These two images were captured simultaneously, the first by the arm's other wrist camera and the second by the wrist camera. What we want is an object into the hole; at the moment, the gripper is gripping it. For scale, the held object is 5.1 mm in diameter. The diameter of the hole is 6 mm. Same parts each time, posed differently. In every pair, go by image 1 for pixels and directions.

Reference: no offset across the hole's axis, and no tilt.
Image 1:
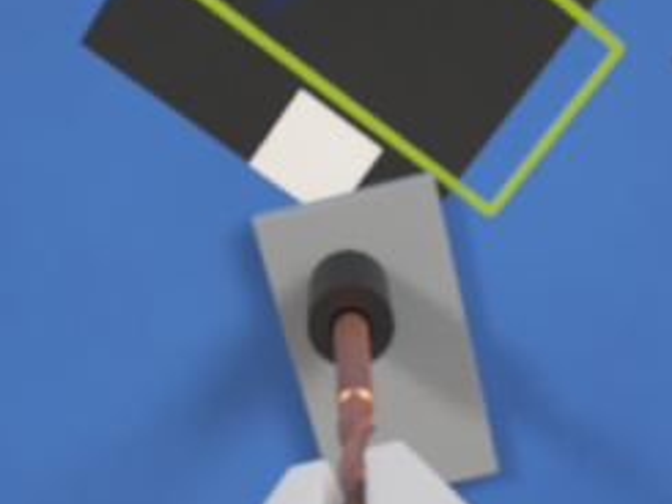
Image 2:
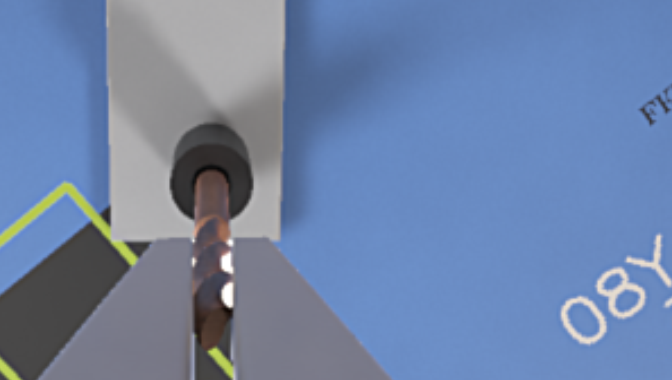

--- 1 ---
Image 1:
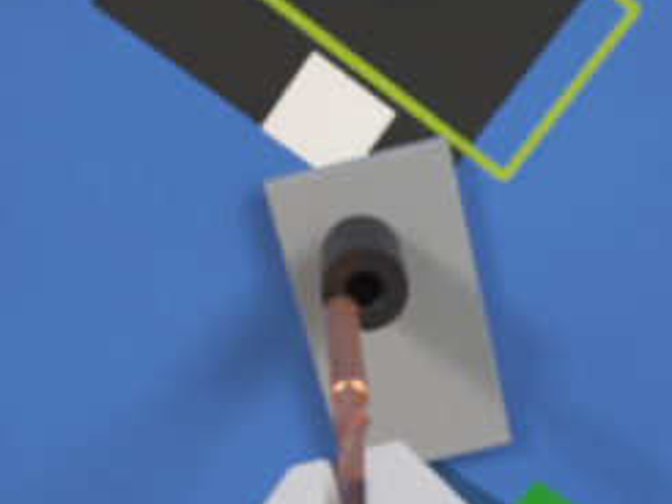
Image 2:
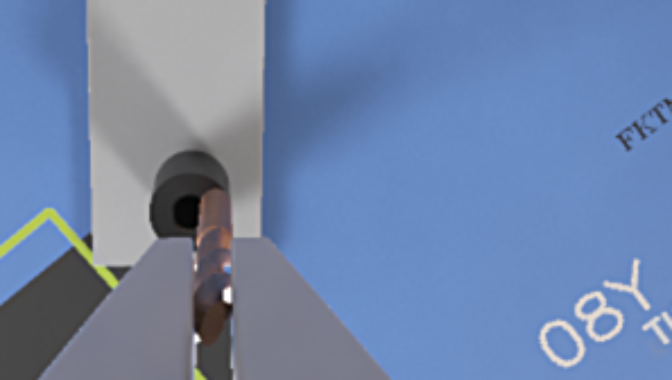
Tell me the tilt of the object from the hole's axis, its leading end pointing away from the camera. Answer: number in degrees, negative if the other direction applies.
-3
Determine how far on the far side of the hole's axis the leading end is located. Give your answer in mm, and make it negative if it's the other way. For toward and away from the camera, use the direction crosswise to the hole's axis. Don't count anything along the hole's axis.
+2.7
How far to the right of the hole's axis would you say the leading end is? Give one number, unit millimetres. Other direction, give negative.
-3.9
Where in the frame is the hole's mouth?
[364, 290]
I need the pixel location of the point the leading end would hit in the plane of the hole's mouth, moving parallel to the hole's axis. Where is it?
[341, 308]
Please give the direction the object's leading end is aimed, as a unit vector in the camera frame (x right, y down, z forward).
[-0.08, -0.48, 0.87]
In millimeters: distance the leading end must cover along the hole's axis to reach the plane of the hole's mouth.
1.0 mm

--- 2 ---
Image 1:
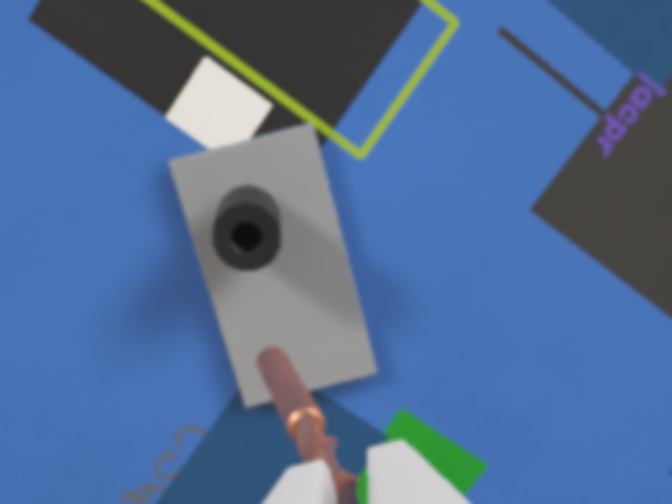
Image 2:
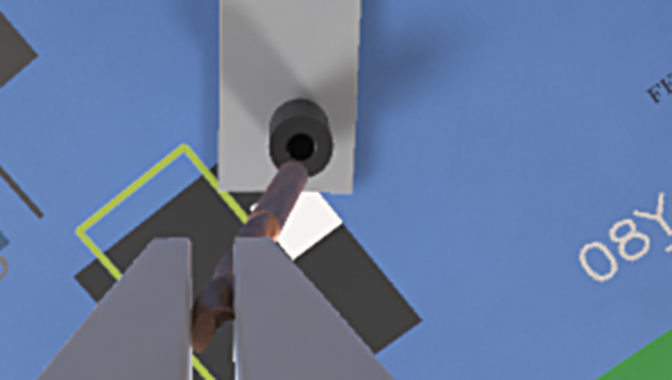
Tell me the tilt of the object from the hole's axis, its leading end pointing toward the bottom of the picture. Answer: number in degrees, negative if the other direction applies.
+2
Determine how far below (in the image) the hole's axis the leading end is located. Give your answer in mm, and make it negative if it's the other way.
+7.3
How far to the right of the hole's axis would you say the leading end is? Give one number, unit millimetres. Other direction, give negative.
+4.4
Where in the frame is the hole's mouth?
[246, 237]
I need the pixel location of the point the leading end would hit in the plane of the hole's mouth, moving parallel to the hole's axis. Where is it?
[270, 273]
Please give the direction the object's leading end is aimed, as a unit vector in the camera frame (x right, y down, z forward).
[-0.25, -0.35, 0.90]
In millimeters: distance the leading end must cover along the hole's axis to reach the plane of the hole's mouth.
55.0 mm

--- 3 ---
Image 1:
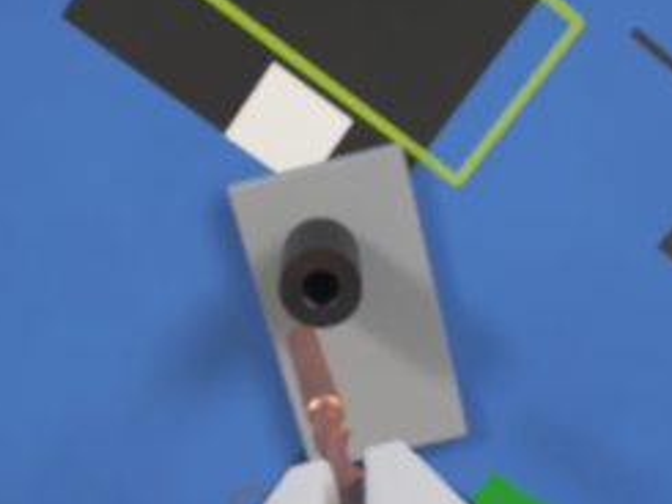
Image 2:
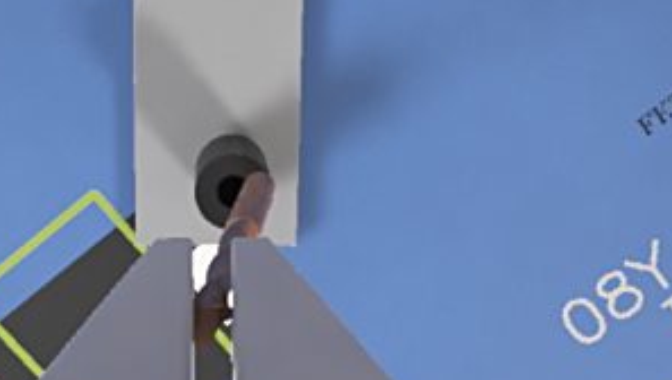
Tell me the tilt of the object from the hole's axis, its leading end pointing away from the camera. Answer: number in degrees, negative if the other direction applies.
+2
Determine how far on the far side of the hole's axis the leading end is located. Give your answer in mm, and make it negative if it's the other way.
+4.7
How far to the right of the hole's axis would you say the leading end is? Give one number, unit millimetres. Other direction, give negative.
-2.8
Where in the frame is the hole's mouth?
[320, 289]
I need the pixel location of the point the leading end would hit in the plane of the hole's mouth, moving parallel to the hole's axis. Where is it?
[303, 315]
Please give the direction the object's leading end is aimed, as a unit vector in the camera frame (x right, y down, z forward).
[-0.17, -0.41, 0.90]
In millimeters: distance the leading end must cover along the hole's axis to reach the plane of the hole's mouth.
11.1 mm
